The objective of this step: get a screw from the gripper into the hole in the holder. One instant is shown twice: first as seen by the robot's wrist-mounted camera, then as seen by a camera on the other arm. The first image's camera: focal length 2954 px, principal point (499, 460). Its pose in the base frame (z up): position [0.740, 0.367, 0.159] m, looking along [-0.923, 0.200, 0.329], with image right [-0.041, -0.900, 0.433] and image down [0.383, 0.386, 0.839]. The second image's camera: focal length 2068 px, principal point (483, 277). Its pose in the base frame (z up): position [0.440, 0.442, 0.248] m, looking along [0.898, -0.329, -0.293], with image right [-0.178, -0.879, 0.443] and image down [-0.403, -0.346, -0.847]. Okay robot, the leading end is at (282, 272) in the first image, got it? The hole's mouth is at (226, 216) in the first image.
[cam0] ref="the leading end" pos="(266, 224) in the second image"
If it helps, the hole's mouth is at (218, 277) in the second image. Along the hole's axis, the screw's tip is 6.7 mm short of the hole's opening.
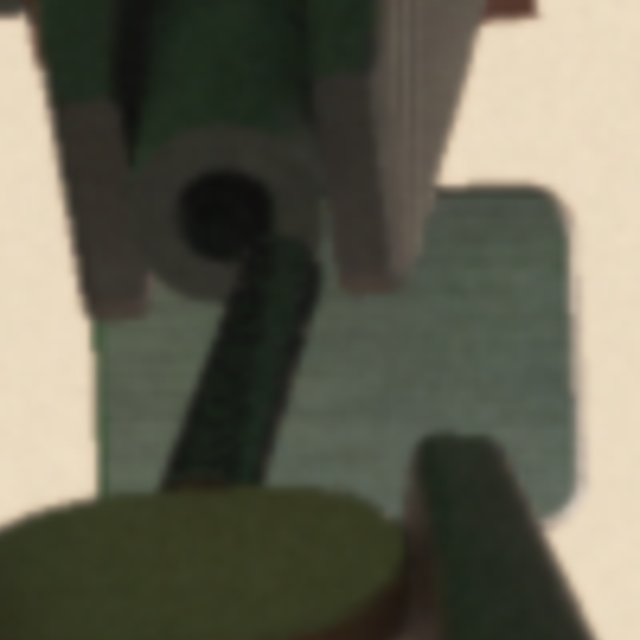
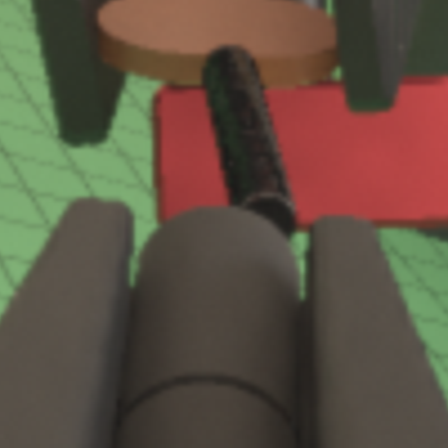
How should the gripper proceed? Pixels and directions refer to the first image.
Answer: Swing the screw's rear end 7° right, pivoting on its leading end. Move the screw 3.4 mm left. Then guide it straight in.
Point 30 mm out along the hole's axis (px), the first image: (211, 451)
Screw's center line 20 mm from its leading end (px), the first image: (232, 425)
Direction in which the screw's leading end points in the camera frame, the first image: [0.06, -0.45, 0.89]
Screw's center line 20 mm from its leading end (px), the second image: (240, 116)
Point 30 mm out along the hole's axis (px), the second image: (229, 102)
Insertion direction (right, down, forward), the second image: [0.08, 0.49, -0.87]
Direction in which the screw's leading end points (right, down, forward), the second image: [0.20, 0.46, -0.86]
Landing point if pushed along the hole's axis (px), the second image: (265, 268)
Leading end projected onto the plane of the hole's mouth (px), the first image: (283, 226)
